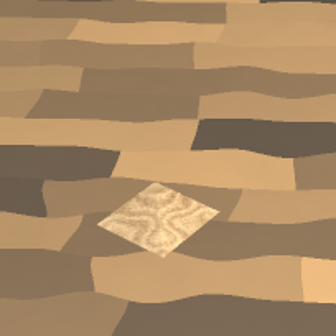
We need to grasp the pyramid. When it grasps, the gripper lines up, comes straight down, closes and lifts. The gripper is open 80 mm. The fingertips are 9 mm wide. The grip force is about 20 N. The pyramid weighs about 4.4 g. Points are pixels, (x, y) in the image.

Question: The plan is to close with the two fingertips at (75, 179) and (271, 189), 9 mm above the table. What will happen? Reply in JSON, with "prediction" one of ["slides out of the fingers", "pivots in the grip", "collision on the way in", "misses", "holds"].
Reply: {"prediction": "slides out of the fingers"}
